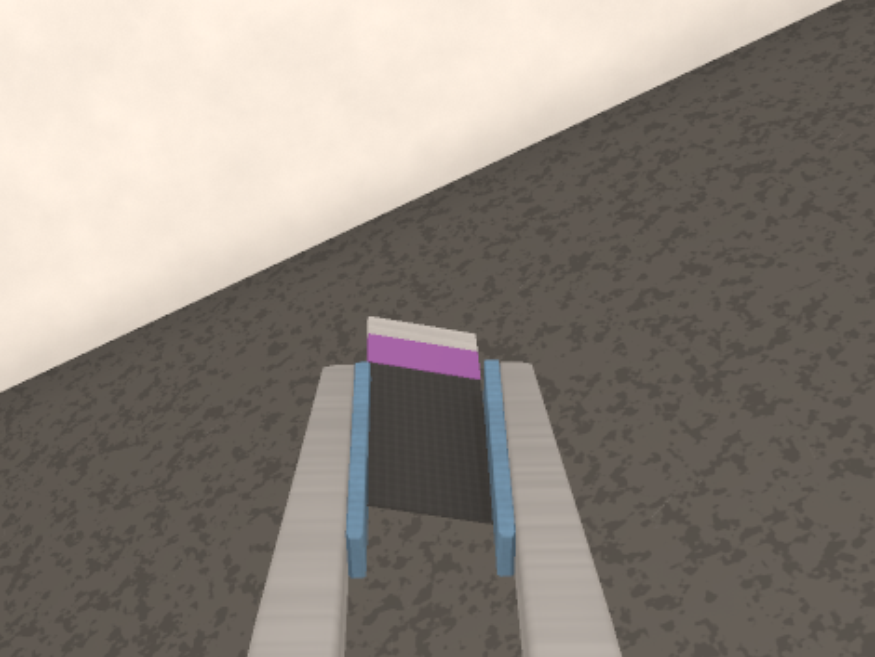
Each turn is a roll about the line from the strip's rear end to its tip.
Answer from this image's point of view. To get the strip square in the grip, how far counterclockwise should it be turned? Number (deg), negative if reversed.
15

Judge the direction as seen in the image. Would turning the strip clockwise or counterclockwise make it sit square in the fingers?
counterclockwise
